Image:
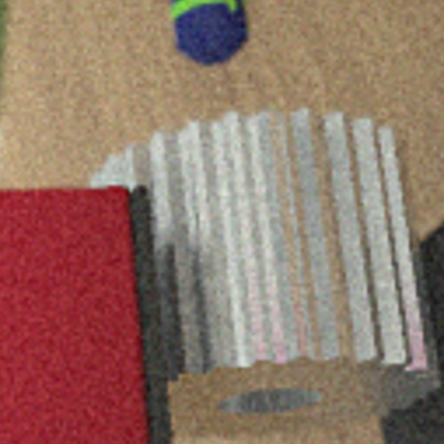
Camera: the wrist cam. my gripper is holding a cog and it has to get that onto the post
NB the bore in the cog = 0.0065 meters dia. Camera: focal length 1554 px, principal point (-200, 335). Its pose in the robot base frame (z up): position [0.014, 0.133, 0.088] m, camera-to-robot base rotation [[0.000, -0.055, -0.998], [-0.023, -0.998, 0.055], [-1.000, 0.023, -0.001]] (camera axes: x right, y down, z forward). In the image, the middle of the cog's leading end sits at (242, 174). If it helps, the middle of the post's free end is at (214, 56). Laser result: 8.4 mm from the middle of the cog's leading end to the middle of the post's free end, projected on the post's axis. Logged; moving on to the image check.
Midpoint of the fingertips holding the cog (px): (265, 245)
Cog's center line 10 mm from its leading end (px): (259, 313)
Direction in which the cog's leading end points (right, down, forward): [-0.02, -0.95, 0.30]
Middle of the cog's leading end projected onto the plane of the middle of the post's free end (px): (229, 63)
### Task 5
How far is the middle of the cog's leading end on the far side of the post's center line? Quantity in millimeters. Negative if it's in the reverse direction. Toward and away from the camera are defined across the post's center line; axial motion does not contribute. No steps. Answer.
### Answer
1
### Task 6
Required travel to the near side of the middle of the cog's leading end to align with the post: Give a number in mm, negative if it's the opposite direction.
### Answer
1
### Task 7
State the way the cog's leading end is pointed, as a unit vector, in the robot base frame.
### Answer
[-0.24, 0.97, 0.00]
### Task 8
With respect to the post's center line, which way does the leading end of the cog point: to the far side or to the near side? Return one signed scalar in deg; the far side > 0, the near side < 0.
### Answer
0
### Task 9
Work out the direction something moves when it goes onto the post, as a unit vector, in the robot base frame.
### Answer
[-0.24, 0.97, 0.00]
